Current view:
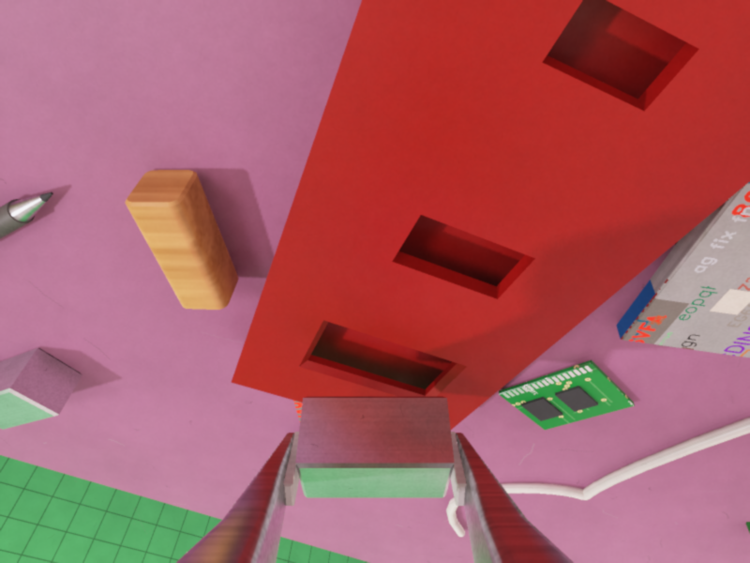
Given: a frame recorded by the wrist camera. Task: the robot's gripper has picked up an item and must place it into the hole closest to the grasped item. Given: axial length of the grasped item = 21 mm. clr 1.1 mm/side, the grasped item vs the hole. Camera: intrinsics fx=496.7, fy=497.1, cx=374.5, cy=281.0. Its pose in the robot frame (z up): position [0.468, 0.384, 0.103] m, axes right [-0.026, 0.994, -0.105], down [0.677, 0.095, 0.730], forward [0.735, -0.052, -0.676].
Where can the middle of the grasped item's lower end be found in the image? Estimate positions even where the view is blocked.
(375,413)

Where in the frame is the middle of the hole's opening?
(380,366)

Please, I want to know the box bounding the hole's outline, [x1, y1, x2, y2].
[306, 326, 458, 401]

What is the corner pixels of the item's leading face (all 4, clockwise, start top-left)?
(307,396), (442,396), (436,429), (313,429)

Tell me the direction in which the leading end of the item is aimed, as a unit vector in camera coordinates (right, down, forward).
[0.00, -0.72, 0.69]

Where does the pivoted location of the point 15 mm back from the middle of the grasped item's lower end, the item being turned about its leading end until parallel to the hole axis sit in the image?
(369,463)

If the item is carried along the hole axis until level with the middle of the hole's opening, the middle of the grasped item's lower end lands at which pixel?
(380,368)

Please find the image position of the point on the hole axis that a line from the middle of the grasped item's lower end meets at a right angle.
(375,412)

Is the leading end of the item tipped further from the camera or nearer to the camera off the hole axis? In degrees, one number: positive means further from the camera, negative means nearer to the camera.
1

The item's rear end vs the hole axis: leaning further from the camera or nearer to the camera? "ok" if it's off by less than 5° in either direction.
ok

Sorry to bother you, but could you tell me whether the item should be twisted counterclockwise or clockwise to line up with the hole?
Clockwise

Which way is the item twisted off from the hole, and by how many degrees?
Counterclockwise, 21°

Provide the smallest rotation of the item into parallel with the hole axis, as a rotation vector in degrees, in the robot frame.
[6, 1, 0]

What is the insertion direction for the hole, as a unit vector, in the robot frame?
[0.00, 0.00, -1.00]

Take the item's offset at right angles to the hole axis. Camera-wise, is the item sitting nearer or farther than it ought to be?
farther

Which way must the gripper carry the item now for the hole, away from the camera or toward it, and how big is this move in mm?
Toward the camera, 1.1 mm.

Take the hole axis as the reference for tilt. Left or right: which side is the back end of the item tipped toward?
Right
